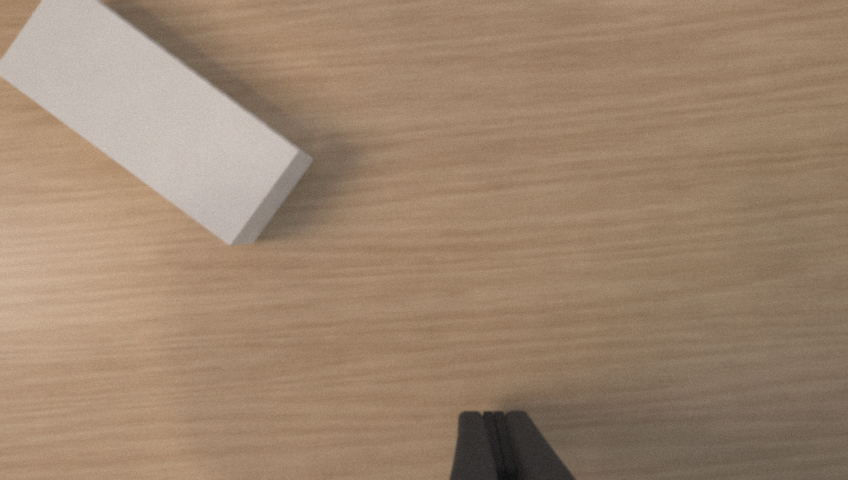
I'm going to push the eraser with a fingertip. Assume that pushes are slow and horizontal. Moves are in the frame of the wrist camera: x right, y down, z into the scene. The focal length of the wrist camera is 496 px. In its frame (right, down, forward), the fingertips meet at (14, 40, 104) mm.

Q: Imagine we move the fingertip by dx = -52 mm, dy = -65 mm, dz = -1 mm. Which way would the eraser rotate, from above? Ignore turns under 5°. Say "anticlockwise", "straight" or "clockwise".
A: anticlockwise
